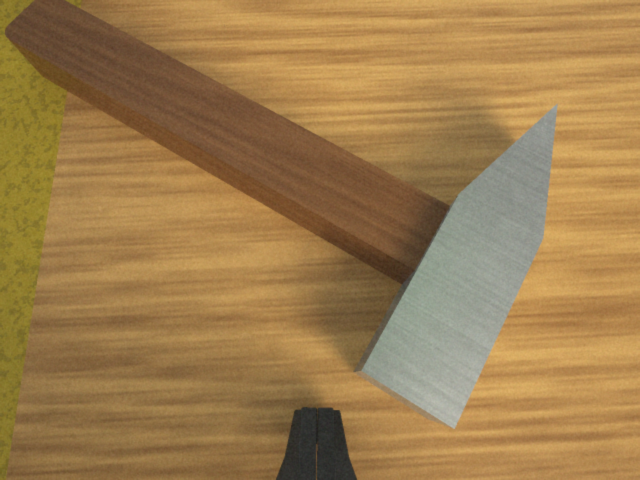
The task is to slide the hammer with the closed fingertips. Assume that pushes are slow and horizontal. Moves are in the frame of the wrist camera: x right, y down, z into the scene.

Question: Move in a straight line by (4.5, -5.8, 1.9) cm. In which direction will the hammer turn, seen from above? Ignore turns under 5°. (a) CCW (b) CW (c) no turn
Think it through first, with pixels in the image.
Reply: The push goes from (317, 425) to (432, 255).
In the image, it goes mostly up.
The center of mass is at (434, 259). Projected to the push's height, it's at (428, 265).
The push's line passes through the center of mass.
Pushing up, through the center of mass, slides it with almost no turn.
Answer: c

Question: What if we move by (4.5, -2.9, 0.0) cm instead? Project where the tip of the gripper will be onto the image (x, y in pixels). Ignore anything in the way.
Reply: (445, 343)

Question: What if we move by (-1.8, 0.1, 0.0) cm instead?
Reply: (265, 429)
